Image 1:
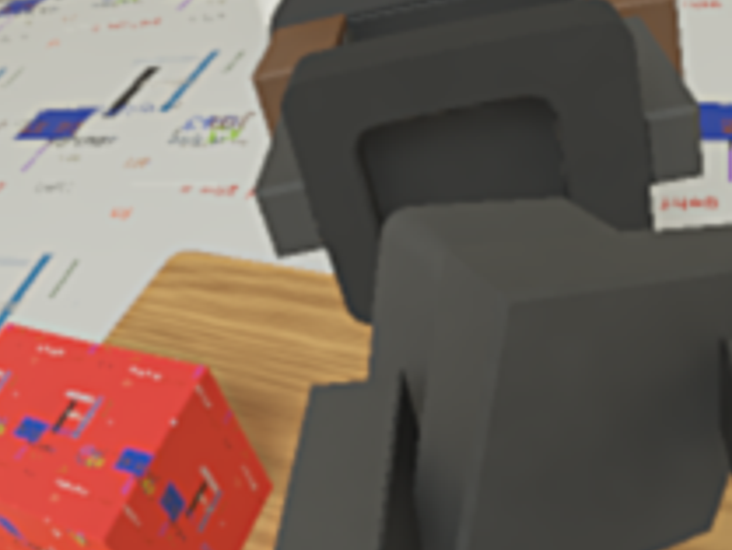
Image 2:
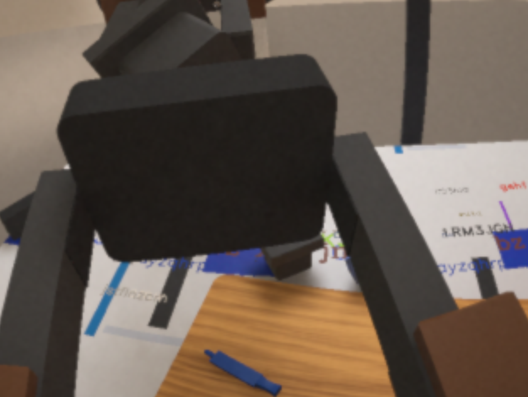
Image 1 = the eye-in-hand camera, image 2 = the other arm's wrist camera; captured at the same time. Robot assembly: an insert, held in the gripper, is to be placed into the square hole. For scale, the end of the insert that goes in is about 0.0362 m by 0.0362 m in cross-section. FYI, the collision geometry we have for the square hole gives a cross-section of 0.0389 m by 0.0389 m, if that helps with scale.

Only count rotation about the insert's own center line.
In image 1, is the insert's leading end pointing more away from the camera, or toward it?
away
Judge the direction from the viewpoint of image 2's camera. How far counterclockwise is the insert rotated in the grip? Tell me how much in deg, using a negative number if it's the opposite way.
20
